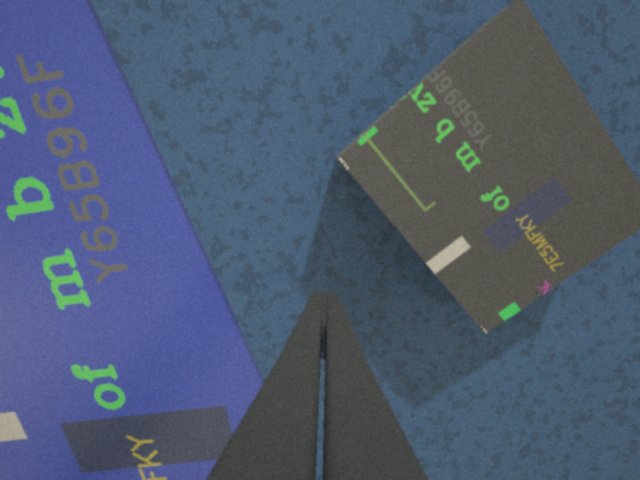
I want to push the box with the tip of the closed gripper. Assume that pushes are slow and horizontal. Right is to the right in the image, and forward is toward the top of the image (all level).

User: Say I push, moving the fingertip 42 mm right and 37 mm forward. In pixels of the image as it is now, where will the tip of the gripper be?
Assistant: [430, 220]

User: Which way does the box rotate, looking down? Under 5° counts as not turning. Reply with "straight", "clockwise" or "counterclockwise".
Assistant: straight
